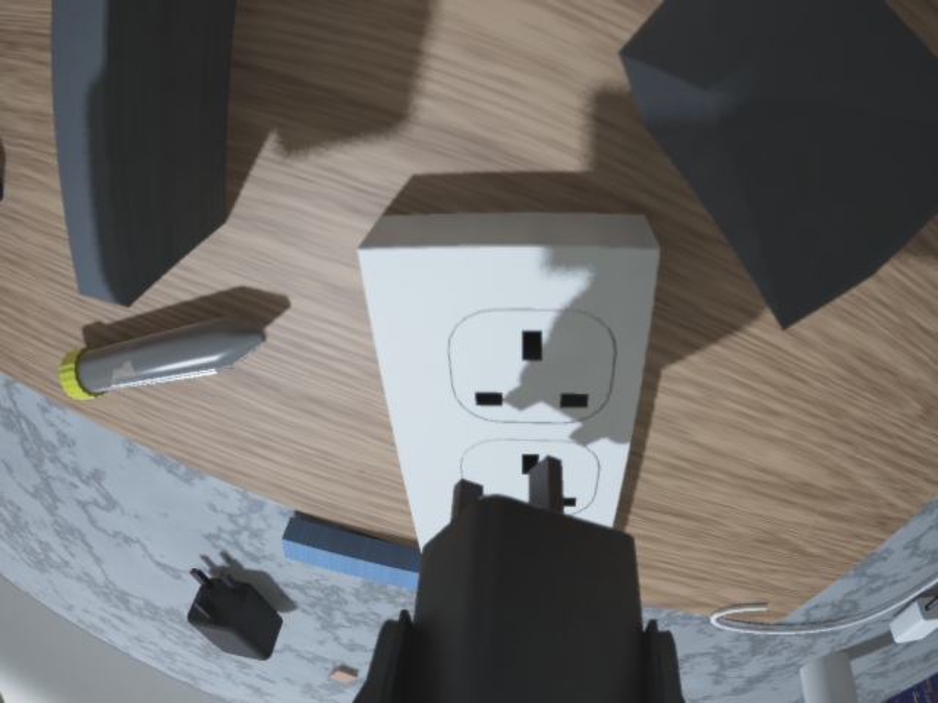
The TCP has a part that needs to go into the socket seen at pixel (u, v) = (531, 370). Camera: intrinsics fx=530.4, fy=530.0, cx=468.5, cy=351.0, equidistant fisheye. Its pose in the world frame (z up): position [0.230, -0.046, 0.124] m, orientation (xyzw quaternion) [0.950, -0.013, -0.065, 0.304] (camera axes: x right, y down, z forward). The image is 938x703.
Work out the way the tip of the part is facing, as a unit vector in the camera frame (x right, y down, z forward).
[0.07, -0.68, 0.73]
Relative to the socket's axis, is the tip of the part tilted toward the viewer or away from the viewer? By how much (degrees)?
7° toward
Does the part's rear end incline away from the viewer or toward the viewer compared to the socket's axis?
Away
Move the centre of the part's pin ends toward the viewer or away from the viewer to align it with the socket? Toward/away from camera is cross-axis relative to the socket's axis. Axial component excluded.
Toward
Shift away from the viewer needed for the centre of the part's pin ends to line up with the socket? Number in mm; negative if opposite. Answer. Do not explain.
-18
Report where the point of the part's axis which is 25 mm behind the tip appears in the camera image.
(527, 574)
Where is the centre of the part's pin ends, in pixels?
(527, 479)
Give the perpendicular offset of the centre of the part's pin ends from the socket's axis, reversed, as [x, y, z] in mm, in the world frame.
[0.3, 17.9, 0.0]
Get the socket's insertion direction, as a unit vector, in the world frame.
[0.00, 0.00, -1.00]
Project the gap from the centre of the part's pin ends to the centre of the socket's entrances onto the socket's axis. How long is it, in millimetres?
20 mm
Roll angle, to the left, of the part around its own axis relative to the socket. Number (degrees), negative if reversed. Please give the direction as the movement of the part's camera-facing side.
-32
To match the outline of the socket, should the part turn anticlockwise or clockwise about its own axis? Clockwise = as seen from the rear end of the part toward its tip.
Anticlockwise
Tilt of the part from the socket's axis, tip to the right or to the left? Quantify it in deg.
2° left
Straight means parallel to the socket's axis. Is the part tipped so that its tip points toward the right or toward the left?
Its tip points toward the left.
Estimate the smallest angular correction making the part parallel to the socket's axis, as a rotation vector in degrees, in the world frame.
[-7, -2, 0]
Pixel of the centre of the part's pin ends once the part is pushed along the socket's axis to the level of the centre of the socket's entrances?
(530, 424)
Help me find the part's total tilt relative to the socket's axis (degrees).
8
